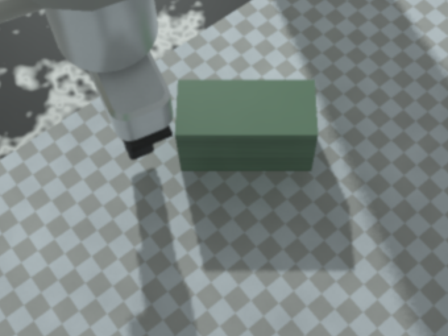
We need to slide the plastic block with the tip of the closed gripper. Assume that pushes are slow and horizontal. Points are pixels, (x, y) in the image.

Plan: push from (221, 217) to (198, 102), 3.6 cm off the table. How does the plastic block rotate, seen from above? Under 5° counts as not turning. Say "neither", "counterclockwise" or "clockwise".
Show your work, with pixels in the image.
In the image, it goes mostly up.
The center of mass is at (246, 126). Projected to the push's height, it's at (246, 118).
The push's line passes left of the center of mass.
Pushing up, left of the center of mass, turns it clockwise.
Answer: clockwise
